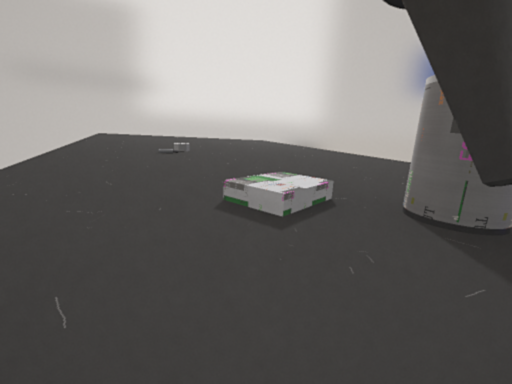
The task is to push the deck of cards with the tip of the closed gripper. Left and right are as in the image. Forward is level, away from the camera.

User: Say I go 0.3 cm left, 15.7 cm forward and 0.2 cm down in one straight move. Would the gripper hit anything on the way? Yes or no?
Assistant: No
